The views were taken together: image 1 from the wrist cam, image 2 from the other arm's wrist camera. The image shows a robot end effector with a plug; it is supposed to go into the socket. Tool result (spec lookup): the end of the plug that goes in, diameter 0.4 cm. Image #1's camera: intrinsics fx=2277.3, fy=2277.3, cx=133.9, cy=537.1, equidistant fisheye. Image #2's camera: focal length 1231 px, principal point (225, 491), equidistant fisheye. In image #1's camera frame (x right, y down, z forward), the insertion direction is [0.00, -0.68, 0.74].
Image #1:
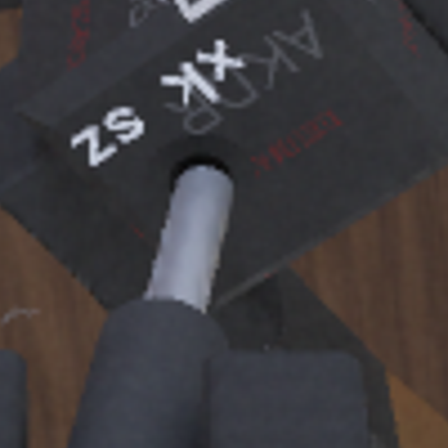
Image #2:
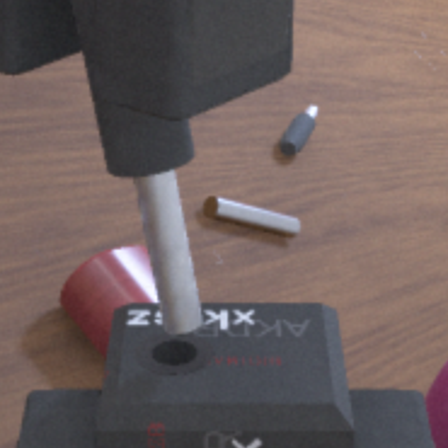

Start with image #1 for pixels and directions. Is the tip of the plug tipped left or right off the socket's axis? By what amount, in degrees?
Right, 10 degrees

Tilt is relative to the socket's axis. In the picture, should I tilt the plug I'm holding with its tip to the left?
Yes

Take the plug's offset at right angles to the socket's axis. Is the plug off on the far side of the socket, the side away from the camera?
No

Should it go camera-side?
No.

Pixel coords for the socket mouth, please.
(200, 181)

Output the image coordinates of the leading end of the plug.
(206, 185)

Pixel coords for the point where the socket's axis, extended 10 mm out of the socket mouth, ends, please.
(204, 264)

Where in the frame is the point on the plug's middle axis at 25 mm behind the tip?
(145, 421)

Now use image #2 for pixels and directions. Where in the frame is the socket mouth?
(174, 353)

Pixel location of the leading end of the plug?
(184, 329)

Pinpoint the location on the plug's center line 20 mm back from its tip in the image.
(147, 141)

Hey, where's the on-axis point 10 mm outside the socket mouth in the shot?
(172, 265)

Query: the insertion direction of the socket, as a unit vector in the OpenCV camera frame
[0.00, 0.78, 0.63]

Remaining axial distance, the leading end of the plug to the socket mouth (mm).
2.3 mm

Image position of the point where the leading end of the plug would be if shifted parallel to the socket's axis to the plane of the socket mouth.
(184, 349)

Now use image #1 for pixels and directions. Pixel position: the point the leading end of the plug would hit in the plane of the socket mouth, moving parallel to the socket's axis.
(205, 167)

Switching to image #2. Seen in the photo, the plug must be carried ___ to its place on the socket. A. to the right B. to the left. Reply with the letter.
B

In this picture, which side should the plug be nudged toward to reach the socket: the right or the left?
It should be nudged toward the left.

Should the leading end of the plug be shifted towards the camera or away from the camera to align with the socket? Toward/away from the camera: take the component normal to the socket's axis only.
Towards

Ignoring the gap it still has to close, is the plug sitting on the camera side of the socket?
No
